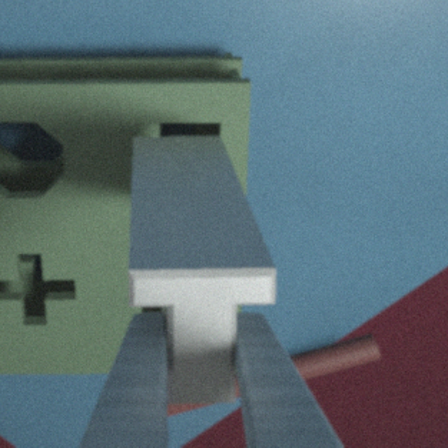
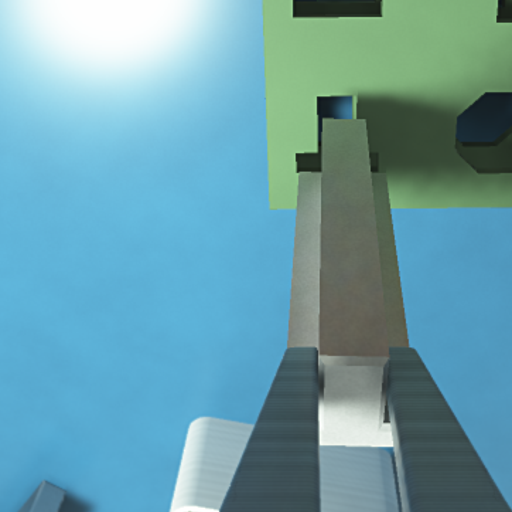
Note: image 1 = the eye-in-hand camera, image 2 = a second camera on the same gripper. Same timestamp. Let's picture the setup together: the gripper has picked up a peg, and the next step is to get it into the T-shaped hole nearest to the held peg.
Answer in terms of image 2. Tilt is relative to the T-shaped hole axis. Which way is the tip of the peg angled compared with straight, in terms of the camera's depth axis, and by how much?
Toward the camera, 10.0°
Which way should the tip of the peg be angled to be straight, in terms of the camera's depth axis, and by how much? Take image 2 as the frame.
Away from the camera, 10.0°
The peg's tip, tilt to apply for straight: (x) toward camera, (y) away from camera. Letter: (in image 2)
y
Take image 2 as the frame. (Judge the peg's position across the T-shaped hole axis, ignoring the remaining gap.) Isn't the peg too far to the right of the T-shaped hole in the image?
Yes
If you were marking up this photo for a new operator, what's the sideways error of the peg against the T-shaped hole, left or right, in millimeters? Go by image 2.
Right, 1.2 mm
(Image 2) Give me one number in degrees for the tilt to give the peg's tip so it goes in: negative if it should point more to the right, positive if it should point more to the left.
+2.8°
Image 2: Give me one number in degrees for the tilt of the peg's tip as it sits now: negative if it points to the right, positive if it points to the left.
-2.8°
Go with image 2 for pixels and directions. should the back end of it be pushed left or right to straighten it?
right
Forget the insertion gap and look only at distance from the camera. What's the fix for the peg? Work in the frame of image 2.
Move it toward the camera.
